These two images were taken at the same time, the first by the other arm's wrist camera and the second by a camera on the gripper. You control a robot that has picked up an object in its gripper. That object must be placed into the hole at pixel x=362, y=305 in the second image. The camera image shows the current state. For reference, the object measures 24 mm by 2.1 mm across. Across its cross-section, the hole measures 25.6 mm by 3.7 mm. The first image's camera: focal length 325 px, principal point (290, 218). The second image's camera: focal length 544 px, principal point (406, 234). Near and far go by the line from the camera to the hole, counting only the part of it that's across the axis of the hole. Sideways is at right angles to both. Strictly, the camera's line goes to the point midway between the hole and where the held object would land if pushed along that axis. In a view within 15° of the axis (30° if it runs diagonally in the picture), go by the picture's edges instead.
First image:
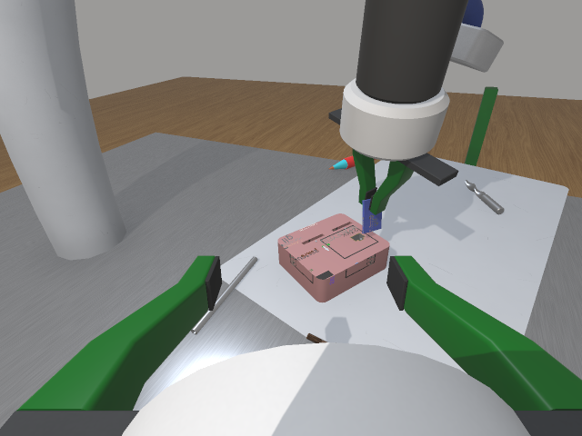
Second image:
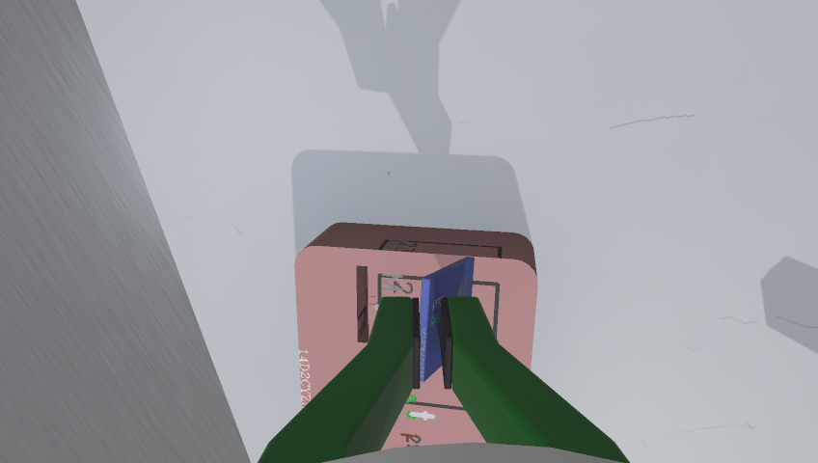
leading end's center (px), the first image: (371, 231)
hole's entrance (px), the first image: (341, 226)
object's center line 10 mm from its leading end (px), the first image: (372, 221)
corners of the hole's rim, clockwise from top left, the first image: (331, 229), (349, 221), (352, 223), (333, 231)
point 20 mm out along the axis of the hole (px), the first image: (342, 209)
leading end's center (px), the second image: (468, 299)
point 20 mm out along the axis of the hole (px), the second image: (343, 334)
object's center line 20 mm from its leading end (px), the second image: (442, 317)
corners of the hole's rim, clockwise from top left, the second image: (356, 265), (368, 266), (369, 343), (357, 342)
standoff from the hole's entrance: 0.9 cm
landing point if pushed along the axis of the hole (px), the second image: (470, 287)
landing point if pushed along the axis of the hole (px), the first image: (371, 238)
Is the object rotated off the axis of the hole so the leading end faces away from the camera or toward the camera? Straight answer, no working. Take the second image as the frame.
away
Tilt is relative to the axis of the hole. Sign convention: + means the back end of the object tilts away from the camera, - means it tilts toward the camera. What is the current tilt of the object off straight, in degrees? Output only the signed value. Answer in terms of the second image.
-2.9
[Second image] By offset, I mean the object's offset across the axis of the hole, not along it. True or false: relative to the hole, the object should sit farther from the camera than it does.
True
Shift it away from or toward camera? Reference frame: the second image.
Away
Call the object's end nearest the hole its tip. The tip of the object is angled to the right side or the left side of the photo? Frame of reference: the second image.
It is angled to the right side.
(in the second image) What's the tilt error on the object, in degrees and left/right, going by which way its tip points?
16.7° right
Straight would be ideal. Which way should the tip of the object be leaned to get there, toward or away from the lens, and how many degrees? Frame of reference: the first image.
Away from the lens, 16.3°
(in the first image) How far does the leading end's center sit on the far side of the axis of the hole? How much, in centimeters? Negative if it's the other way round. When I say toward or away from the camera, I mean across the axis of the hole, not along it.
-1.6
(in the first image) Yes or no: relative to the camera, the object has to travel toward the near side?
No
